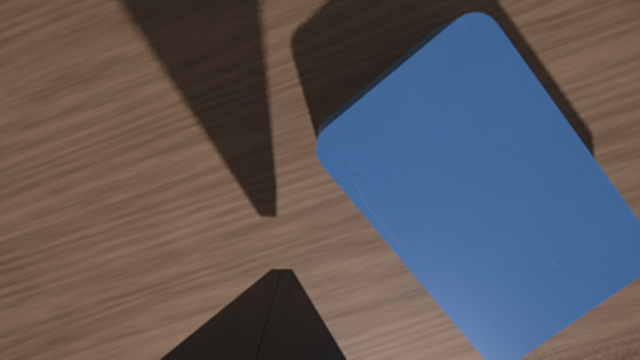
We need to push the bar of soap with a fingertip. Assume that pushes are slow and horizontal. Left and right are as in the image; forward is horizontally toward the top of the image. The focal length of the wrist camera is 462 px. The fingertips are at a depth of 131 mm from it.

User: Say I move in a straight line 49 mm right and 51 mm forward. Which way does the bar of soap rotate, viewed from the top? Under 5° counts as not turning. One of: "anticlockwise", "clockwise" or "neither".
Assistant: clockwise
